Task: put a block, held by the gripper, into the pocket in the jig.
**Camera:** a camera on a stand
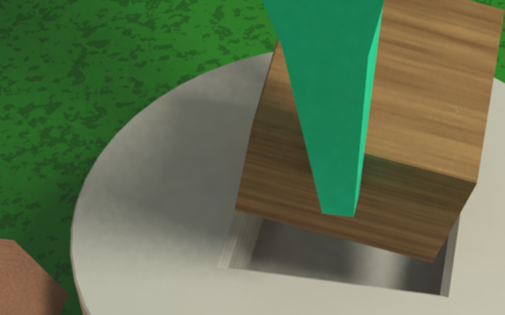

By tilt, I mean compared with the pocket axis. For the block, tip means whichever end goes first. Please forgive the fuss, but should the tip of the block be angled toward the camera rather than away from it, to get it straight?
Yes

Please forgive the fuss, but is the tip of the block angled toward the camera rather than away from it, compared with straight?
No

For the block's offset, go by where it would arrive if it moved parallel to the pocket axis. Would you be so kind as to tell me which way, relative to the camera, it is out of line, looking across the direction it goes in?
Away from the camera

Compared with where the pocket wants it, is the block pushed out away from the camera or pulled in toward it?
Pushed out

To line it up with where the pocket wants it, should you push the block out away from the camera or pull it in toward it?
Pull in

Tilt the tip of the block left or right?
Right
